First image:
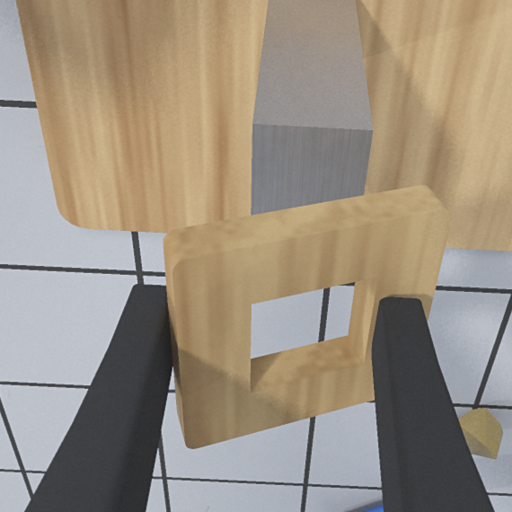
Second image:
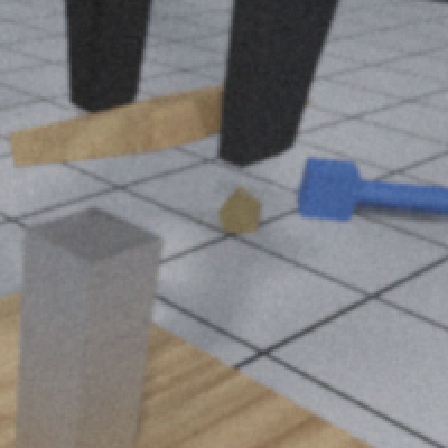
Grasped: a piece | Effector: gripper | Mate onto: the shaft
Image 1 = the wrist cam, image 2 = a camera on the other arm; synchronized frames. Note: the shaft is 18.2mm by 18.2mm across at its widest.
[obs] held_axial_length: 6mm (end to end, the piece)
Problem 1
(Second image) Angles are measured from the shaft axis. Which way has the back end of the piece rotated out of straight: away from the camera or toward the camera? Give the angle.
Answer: Away from the camera, 14°
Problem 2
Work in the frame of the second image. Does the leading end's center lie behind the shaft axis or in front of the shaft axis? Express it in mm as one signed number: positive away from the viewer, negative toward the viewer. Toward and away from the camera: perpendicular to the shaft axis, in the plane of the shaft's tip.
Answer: +9.2
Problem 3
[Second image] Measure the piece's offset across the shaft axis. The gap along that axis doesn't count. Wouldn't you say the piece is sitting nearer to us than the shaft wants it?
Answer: No
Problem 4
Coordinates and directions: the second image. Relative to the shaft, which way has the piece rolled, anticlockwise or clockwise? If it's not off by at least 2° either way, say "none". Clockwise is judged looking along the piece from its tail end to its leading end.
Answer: none
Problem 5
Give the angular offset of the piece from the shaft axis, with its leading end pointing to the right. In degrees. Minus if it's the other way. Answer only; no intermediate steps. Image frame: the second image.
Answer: +16
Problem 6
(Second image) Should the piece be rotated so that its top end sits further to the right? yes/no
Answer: yes
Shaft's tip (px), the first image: x=308, y=176
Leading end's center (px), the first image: x=297, y=306
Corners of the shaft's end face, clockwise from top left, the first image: x=252, y=123, x=373, y=130, x=359, y=223, x=250, y=217
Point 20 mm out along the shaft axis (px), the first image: x=308, y=262
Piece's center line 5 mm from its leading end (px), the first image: x=309, y=330
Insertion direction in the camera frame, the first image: [0.03, -0.61, 0.79]
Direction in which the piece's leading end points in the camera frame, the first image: [-0.33, -0.57, 0.75]
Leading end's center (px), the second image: x=157, y=137
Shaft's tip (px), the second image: x=93, y=233
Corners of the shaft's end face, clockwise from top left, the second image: x=24, y=227, x=95, y=206, x=163, y=238, x=91, y=264
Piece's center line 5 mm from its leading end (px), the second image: x=152, y=109
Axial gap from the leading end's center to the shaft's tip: 15.7 mm
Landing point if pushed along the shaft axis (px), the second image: x=146, y=217
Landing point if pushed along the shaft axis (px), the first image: x=298, y=239
